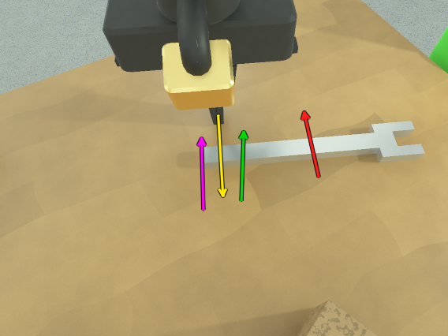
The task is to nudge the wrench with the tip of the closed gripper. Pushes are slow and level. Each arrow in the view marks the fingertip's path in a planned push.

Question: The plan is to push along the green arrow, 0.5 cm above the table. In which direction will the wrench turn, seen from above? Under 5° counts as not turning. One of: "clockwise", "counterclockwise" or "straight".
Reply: clockwise
